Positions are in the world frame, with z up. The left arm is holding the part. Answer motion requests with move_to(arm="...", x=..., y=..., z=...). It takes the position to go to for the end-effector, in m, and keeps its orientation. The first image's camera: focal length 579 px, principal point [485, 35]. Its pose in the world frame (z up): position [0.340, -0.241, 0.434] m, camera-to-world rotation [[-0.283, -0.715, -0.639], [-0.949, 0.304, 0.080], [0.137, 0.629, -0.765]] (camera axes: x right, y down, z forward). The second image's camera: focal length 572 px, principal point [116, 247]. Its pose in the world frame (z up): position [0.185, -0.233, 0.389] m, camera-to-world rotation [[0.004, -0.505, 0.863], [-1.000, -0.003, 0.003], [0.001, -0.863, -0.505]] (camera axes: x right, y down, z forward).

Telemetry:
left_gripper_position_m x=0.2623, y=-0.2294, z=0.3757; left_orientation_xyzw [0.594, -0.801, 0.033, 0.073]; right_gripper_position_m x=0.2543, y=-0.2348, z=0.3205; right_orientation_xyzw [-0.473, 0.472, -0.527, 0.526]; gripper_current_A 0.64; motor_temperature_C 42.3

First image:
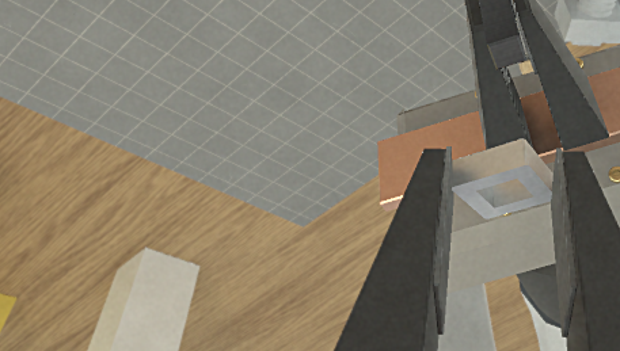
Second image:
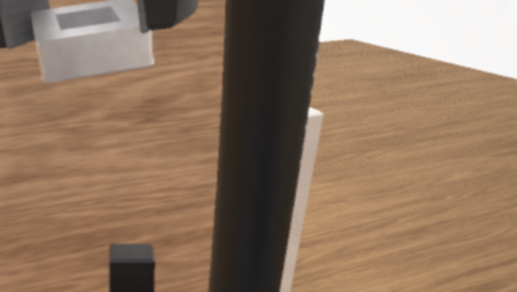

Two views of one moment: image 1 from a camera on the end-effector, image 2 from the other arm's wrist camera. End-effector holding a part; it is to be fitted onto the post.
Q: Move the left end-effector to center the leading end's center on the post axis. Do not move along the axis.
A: move_to(arm="left", x=0.2650, y=-0.2348, z=0.3753)
